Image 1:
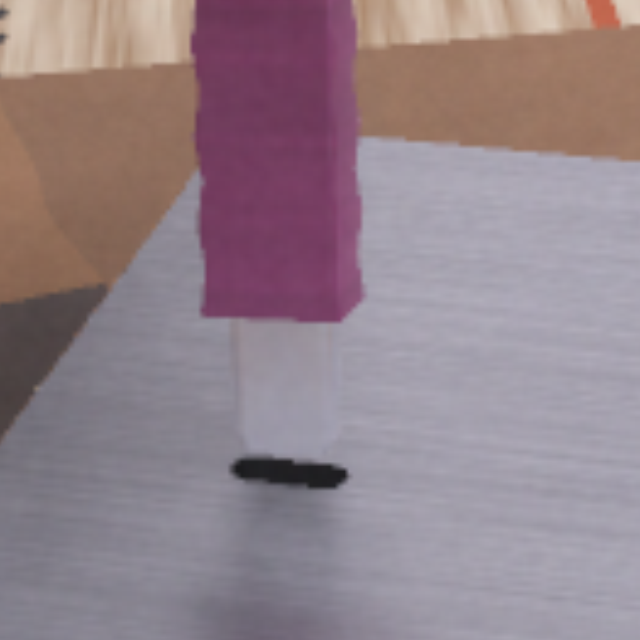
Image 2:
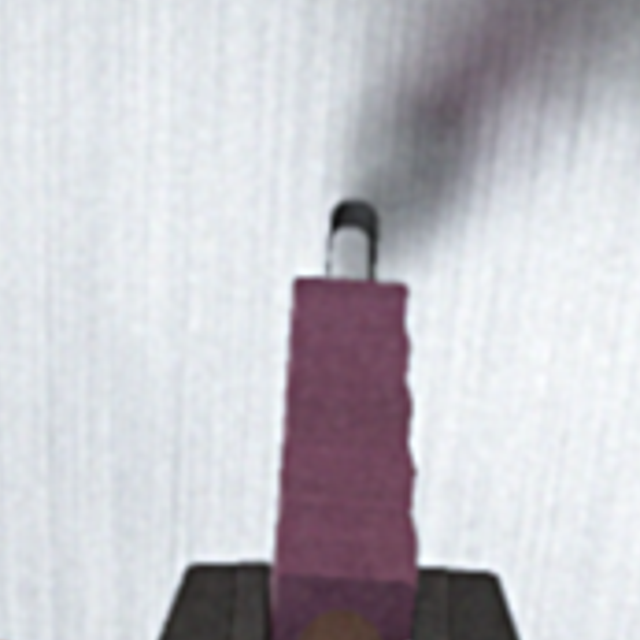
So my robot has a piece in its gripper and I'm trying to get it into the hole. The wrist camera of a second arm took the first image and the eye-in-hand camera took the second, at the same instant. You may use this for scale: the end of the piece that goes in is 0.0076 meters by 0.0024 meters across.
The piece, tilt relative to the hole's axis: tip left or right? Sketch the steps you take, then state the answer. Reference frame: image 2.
Tip at (346, 270)
30 mm back along its center line: (341, 548)
If it were straight, that would be at (227, 561)
The difference has a component of 100.3 px right
At about 19.6 px/mm, that's 100.3 / 19.6 = 5.1 mm
Its tail end leans asin(5.1 / 30) = 10° that way, so its tip points left
Answer: left

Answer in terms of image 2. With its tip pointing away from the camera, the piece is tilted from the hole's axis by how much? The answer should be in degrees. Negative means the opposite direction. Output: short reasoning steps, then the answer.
Tip at (346, 270)
30 mm back along its center line: (341, 548)
If it were straight, that would be at (227, 561)
The difference has a component of 47.9 px toward the camera
At about 15.06 px/mm, that's 47.9 / 15.06 = 3.2 mm
Its tail end leans asin(3.2 / 30) = 6° that way, so its tip points away from the camera
Answer: 6

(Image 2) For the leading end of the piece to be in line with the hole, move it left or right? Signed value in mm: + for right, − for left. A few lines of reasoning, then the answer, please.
Tip at (346, 270), hole at (351, 256)
Gap along the axis ≈ 1.8 mm
Pushed straight in, it lands at (352, 256)
Its miss has a component of 0.4 px right
Scale that way ≈ 15.48 px/mm
Offset = 0.4 / 15.48 = 0.0 mm
Answer: 0.0
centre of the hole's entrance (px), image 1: (289, 472)
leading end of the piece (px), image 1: (288, 449)
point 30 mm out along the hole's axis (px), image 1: (275, 82)
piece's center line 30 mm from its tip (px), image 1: (274, 30)
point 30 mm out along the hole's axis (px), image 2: (235, 539)
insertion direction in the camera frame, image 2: [0.22, -0.51, 0.83]
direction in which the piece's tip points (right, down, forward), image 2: [0.03, -0.48, 0.88]
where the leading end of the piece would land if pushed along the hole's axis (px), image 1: (289, 472)

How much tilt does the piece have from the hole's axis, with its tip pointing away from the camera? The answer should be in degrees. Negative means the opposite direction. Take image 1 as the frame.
-12

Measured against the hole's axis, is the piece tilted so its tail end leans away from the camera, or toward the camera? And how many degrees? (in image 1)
away, 12 deg
